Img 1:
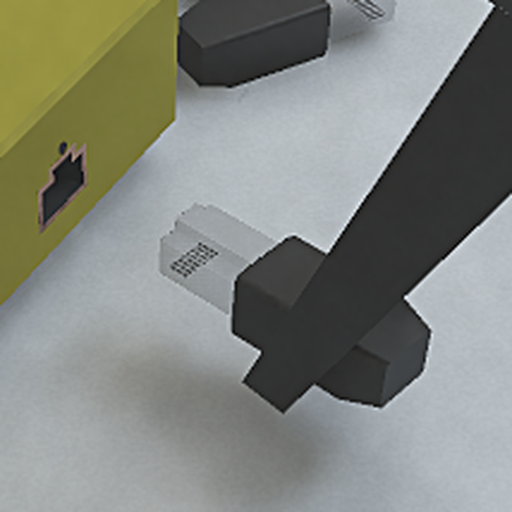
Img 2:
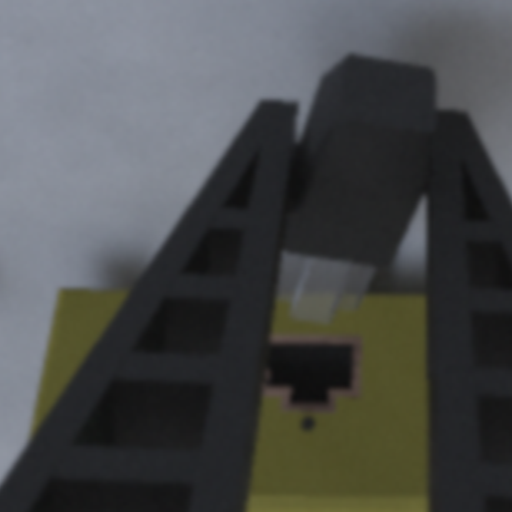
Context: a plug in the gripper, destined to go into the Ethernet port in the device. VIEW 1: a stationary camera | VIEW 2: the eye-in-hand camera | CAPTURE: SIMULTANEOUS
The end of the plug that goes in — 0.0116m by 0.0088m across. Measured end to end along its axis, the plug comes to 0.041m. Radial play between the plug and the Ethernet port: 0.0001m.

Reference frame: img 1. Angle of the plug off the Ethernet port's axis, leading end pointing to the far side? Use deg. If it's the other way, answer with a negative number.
7
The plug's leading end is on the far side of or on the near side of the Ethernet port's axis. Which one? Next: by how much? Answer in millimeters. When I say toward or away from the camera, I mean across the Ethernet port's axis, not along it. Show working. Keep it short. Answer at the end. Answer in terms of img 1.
Img 1: leading end at [183, 237], Ethernet port at [62, 188]
Img 2: leading end at [313, 282], Ethernet port at [310, 365]
Let g be the gap along the axis, d the offset away from img 1's camera, and s the offset downward in img 1
s ≈ 0.1 mm
In img 1 it looks 19.9 mm out along the axis: 0.91 g + 0.42 d = 19.9
In img 2 it looks 0.0 mm across the axis (right is positive): -0.68 d + 0.74 s = 0.0
Solving: g = 21.8 mm, d = 0.1 mm
So: 0.1 mm to the far side
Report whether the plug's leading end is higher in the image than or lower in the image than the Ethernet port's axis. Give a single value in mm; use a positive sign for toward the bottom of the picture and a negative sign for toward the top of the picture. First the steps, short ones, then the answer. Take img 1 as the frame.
Leading end at [183, 237], Ethernet port at [62, 188]
Gap along the axis ≈ 21.9 mm
Pushed straight in, it lands at [62, 189]
Its miss has a component of 0.6 px toward the bottom of the picture
Scale that way ≈ 6.31 px/mm
Offset = 0.6 / 6.31 = 0.1 mm
So: 0.1
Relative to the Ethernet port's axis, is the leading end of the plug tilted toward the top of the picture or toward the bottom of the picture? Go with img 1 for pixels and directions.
Up
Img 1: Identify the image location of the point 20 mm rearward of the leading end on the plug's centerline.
[287, 298]
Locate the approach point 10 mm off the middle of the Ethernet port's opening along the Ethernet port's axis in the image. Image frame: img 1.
[116, 210]
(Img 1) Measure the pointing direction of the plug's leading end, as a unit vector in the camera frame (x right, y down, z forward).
[-0.69, -0.47, 0.55]
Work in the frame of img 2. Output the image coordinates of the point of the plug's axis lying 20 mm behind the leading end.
[347, 197]
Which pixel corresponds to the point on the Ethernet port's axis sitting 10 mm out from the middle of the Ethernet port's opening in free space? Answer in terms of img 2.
[311, 329]
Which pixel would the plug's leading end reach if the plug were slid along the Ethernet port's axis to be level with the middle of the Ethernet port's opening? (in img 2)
[310, 364]
